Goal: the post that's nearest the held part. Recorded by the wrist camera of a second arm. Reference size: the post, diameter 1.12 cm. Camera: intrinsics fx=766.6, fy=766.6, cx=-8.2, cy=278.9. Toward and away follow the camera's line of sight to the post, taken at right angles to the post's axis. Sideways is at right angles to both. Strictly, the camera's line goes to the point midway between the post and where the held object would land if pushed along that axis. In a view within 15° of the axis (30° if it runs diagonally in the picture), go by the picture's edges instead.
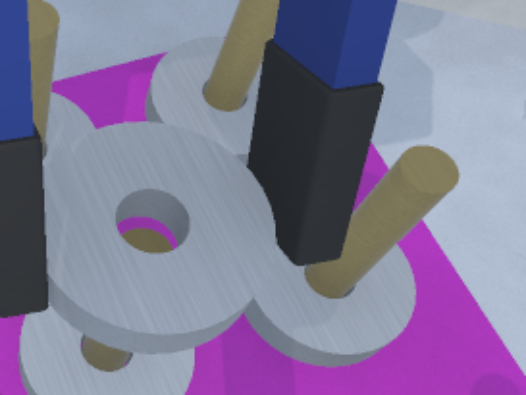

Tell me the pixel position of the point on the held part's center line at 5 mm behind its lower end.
(147, 233)

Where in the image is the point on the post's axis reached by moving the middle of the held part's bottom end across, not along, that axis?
(145, 250)

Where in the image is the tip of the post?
(143, 254)

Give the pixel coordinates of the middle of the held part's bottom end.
(142, 246)

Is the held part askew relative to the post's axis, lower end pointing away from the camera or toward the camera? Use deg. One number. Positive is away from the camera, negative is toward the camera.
-0.3

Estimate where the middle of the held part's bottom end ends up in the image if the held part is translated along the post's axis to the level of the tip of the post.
(141, 250)

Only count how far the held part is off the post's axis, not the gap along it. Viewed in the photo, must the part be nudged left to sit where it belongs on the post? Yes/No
No

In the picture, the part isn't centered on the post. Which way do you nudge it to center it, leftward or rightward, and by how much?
Rightward, 0.7 mm

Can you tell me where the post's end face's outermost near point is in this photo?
(133, 279)
